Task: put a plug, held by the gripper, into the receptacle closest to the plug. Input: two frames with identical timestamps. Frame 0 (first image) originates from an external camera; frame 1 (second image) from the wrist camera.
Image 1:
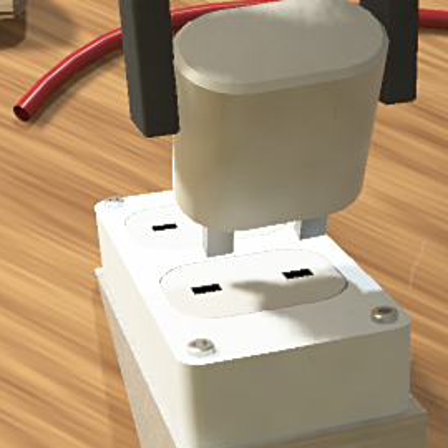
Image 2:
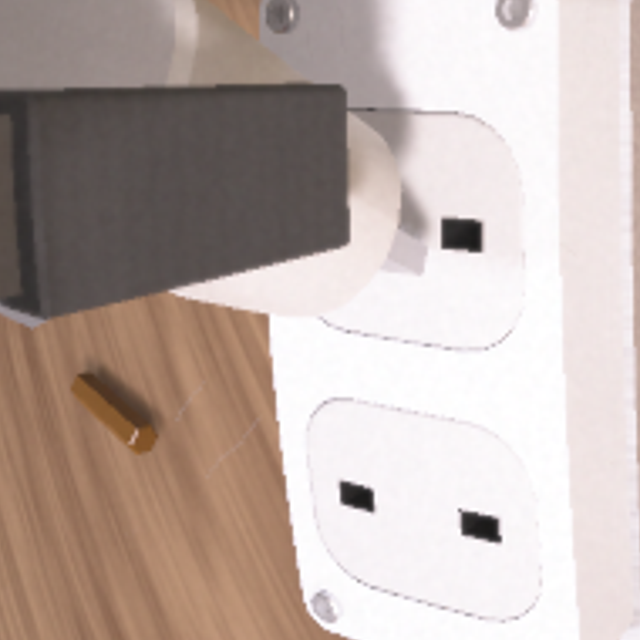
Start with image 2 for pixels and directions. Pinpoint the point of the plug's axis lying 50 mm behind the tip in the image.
[70, 99]
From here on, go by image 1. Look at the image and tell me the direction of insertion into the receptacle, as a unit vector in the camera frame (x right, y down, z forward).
[0.06, 0.87, 0.49]
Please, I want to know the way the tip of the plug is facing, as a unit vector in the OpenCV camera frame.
[-0.03, 0.57, 0.82]
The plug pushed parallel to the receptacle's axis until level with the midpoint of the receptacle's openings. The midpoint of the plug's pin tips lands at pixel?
[265, 274]
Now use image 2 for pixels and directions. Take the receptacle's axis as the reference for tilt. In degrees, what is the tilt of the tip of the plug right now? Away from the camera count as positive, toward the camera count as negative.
+10°
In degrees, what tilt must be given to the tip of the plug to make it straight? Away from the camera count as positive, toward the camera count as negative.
-10°
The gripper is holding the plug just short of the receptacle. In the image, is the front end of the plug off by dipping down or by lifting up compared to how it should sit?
down
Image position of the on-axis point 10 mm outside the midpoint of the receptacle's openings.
[351, 239]
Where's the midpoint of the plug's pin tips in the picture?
[339, 251]
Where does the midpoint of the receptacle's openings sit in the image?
[395, 228]
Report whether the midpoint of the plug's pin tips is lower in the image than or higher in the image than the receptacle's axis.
lower
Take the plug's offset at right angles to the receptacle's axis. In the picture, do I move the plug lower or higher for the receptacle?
Move it higher in the picture.
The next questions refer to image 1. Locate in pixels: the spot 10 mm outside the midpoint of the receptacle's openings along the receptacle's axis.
[250, 240]
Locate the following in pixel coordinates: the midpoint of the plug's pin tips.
[263, 242]
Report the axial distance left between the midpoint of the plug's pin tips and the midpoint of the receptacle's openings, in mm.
8 mm
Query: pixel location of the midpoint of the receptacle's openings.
[252, 281]
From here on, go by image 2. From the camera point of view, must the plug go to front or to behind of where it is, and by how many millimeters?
To front, 4 mm
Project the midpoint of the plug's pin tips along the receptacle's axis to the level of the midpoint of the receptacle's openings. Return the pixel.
[374, 242]
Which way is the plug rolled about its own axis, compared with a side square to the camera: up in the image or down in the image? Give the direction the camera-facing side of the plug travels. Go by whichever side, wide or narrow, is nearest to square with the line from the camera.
up
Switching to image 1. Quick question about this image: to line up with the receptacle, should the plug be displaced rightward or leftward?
It should be displaced leftward.
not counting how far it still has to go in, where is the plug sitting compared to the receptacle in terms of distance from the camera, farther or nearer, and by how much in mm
farther, 3 mm
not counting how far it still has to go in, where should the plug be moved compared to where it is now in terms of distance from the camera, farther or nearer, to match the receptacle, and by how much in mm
nearer, 3 mm
